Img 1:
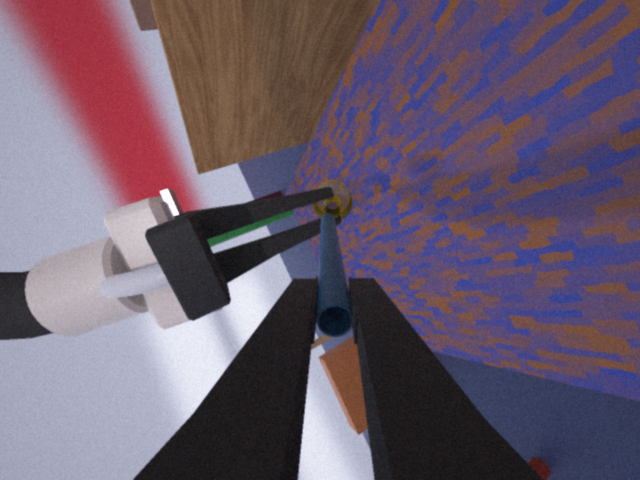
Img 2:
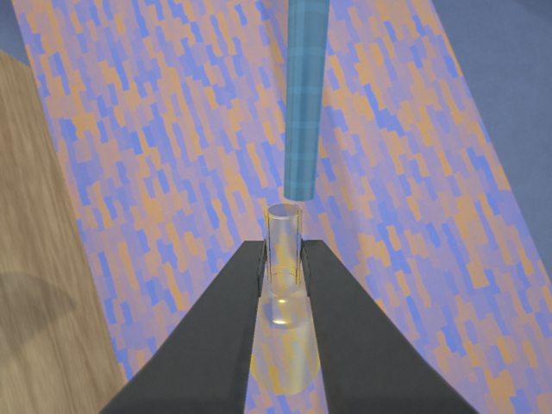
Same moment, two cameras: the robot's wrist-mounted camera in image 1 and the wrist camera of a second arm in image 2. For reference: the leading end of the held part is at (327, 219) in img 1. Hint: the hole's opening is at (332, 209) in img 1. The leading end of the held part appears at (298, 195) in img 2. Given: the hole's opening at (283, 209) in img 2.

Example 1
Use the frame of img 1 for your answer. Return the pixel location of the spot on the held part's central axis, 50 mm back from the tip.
(329, 241)

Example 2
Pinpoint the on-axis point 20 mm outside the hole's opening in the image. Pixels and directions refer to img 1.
(332, 213)

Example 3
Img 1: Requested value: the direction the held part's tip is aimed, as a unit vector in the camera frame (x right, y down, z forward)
[0.01, -0.28, 0.96]

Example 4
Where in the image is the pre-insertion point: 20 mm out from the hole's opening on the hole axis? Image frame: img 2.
(282, 147)

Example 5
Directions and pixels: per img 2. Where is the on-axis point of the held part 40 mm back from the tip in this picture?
(307, 33)

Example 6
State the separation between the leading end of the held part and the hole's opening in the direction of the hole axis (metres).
0.0068 m

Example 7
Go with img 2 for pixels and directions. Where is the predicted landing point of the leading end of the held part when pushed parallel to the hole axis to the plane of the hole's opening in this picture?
(298, 216)

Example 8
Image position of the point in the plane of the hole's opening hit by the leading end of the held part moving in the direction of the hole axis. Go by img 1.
(328, 217)

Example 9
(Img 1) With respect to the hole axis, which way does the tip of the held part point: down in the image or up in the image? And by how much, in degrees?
up, 1°

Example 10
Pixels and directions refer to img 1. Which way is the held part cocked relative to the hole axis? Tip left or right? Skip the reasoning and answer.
left

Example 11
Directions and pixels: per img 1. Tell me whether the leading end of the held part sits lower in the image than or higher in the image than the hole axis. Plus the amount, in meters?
lower, 0.0060 m

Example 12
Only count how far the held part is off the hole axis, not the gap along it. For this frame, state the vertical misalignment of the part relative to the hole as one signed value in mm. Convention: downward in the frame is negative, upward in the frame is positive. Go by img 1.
-6.0 mm

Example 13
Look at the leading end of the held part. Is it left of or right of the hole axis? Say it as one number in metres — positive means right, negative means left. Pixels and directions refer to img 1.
-0.0032

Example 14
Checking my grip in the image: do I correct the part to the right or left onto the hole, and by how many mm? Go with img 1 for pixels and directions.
Right, 3.2 mm
